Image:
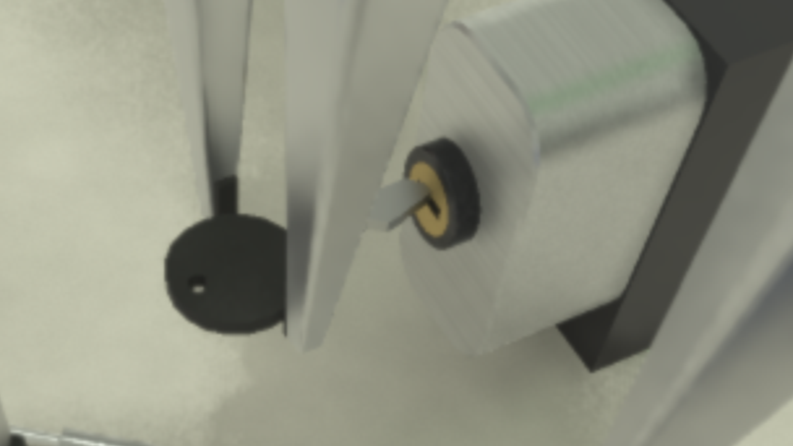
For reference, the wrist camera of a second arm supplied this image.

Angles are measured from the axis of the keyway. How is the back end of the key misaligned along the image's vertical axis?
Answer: Tilted down
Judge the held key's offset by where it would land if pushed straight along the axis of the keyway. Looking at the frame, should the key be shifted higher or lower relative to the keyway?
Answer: Lower
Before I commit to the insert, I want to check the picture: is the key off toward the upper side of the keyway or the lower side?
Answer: It's off toward the upper side in the picture.
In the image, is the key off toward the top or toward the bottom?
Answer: Top
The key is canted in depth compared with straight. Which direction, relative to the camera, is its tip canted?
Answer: Away from the camera
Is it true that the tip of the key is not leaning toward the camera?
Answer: Yes
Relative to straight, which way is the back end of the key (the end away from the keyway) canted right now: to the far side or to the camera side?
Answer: Camera side
